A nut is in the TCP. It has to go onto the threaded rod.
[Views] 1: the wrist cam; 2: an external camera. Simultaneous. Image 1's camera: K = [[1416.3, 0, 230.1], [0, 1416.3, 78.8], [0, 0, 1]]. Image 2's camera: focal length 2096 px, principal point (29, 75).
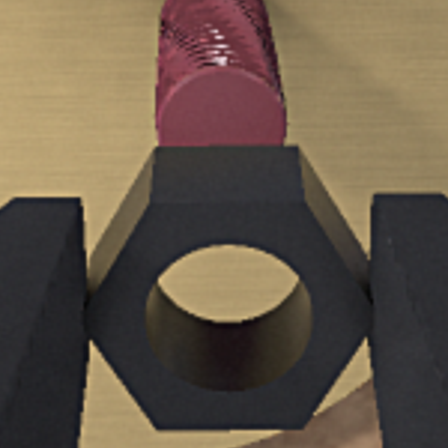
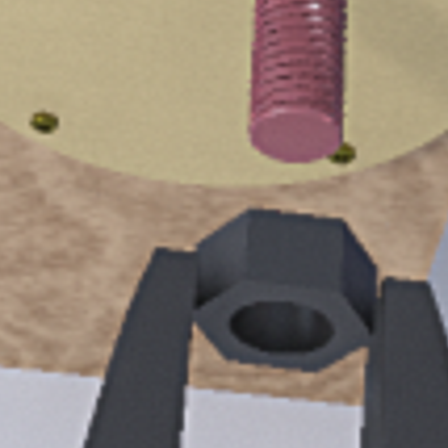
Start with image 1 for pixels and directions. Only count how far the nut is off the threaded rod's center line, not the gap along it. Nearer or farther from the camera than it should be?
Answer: farther
